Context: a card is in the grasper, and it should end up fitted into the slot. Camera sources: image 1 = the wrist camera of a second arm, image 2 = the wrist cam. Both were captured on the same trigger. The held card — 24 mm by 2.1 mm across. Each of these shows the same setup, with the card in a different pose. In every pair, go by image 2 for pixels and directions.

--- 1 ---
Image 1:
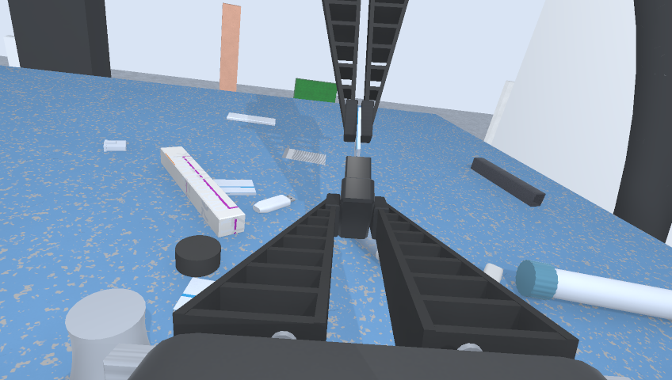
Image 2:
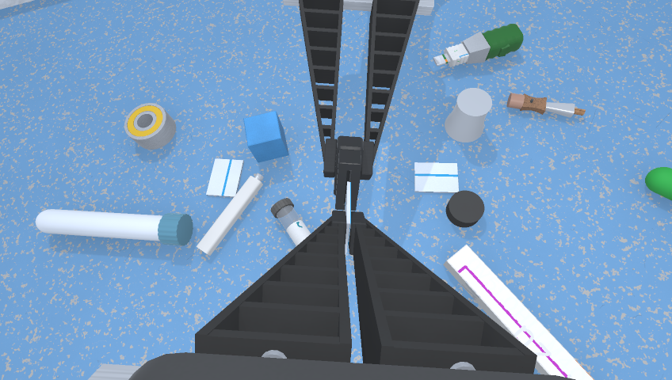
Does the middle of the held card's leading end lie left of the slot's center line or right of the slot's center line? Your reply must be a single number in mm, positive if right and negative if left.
0.0
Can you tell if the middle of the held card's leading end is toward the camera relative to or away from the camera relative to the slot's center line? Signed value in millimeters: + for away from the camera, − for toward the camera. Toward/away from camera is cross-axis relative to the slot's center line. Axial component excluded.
0.0
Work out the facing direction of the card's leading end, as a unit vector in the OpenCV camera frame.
[0.03, -0.62, 0.78]

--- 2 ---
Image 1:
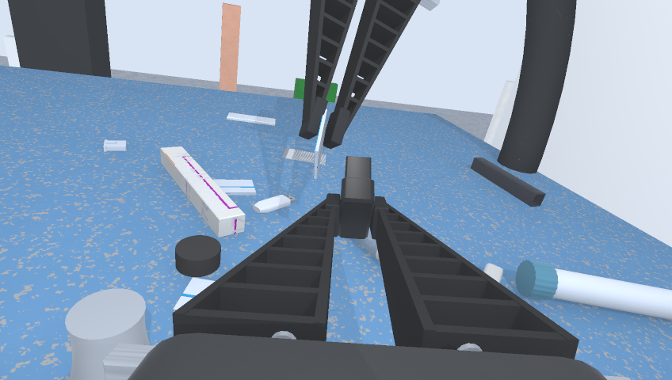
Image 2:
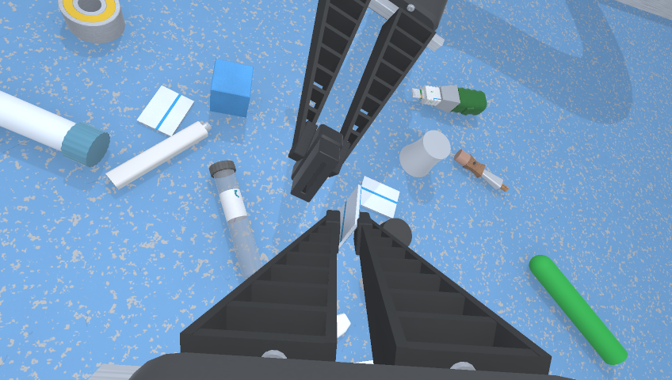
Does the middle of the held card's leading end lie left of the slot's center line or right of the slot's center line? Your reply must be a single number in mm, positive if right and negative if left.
20.3
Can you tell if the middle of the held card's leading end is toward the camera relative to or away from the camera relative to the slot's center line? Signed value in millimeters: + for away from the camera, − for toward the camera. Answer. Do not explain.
9.1
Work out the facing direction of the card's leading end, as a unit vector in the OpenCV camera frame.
[0.10, -0.59, 0.80]

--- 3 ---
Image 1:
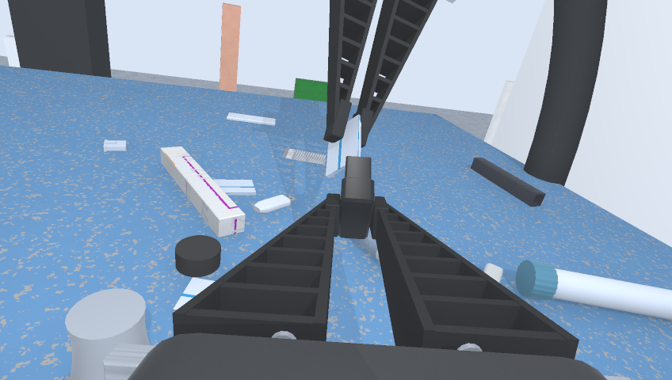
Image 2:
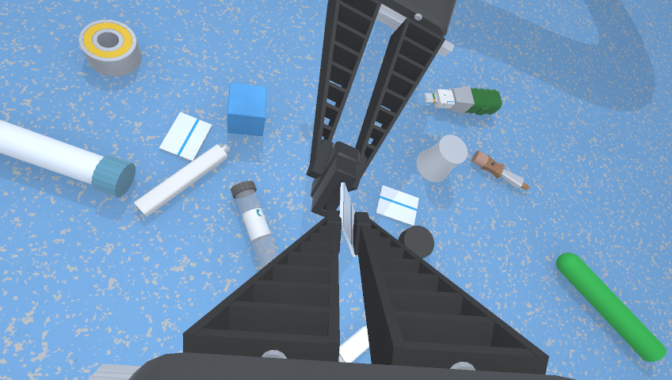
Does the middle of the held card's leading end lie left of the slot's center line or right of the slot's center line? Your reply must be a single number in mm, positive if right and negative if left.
8.6
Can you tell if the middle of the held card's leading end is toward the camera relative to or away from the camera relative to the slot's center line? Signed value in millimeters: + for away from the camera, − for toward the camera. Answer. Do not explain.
-0.2
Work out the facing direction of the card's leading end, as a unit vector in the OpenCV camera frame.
[0.03, -0.63, 0.77]
